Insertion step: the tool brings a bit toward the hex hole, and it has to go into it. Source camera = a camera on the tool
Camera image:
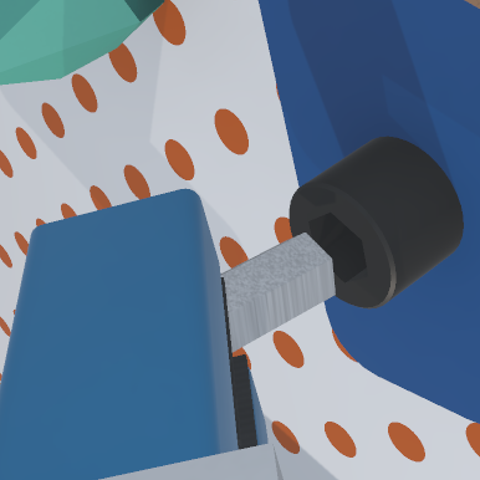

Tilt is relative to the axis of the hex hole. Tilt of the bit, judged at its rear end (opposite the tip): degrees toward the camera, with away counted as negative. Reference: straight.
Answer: 5°
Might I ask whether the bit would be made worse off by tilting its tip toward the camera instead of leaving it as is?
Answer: No
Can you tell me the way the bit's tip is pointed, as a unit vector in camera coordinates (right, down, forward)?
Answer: [0.79, -0.42, 0.45]
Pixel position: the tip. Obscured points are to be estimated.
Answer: (312, 265)
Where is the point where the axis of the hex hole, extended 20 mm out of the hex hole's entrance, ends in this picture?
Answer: (208, 339)
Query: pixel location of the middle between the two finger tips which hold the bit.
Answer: (155, 337)
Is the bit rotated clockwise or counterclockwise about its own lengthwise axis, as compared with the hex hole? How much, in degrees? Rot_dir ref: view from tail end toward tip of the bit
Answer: 1° counterclockwise
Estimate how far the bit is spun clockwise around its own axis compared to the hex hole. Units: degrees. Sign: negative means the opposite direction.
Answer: -1
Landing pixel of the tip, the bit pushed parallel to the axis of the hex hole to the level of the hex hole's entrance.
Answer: (337, 248)
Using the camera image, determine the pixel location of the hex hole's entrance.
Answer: (338, 248)
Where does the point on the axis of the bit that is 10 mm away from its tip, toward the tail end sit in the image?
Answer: (246, 301)
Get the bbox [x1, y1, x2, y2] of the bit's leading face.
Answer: [291, 236, 334, 294]
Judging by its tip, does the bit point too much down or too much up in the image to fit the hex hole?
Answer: down
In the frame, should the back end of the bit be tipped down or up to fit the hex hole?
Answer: down
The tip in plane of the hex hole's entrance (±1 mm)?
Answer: No
